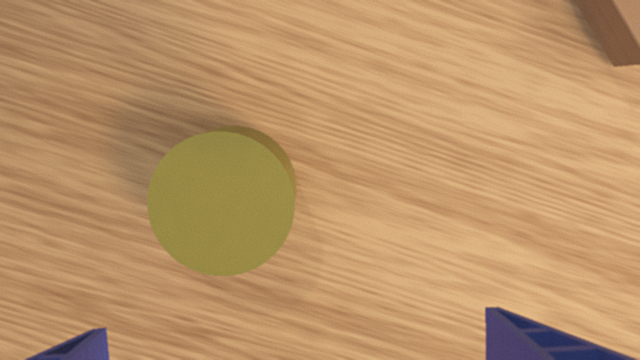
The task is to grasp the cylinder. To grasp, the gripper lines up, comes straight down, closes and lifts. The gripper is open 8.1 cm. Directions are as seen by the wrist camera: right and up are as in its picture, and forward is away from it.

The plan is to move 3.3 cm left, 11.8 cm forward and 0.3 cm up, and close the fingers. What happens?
It slips out as the fingers close.

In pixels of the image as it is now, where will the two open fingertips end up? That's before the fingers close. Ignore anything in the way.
(130, 268) and (325, 258)
